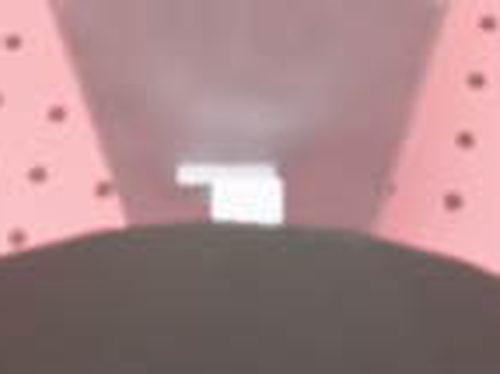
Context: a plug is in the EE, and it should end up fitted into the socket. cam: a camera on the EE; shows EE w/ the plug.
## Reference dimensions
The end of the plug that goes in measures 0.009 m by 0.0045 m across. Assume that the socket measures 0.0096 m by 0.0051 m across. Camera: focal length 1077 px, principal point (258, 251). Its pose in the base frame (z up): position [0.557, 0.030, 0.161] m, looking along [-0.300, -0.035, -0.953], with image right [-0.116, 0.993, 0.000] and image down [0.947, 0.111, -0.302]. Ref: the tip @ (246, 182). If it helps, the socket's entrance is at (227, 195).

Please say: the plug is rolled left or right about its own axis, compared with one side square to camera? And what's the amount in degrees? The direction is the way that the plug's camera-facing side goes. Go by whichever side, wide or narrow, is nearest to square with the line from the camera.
6° right

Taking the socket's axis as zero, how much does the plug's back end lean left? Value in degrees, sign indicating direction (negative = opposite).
0

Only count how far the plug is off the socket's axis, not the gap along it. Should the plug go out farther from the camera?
Yes

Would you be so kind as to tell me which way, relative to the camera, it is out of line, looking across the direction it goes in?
Toward the camera

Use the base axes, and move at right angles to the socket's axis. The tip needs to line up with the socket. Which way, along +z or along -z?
-z

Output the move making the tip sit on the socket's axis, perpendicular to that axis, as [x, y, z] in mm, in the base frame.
[0.3, -2.7, -8.2]

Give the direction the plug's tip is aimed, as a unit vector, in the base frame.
[-0.99, -0.12, 0.00]

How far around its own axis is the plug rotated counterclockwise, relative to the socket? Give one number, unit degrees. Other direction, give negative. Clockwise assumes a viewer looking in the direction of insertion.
-7

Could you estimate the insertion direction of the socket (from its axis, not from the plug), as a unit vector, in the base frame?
[-0.99, -0.12, 0.00]
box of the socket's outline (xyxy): [192, 189, 261, 201]
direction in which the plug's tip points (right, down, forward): [0.00, -0.95, 0.30]
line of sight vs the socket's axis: 69°
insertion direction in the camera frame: [0.00, -0.95, 0.30]
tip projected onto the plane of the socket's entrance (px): (246, 174)
